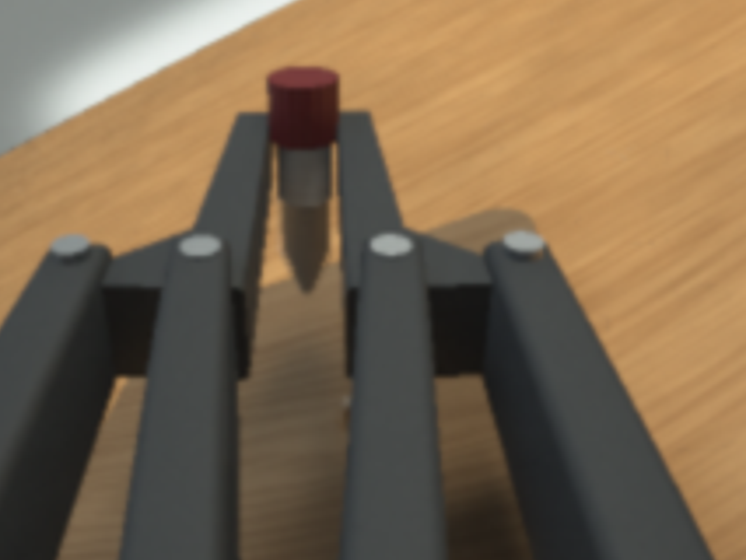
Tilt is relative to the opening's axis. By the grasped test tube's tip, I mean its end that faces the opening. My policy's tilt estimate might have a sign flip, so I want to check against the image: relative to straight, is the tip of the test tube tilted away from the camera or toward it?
The tip is tilted away from the camera.
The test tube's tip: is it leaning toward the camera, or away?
away
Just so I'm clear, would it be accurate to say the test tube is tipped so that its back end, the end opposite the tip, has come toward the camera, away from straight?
Yes
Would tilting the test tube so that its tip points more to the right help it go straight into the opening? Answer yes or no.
yes
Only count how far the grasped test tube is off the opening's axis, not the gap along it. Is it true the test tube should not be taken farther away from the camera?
Yes
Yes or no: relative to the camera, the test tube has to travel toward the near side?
Yes
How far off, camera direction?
27.8 mm too far from the camera.
